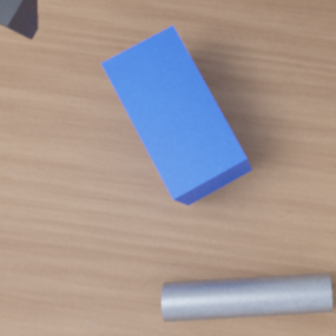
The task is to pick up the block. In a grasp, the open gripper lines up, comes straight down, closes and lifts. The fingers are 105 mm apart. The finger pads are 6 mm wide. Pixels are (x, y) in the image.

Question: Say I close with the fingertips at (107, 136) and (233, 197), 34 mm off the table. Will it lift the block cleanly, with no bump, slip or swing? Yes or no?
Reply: No
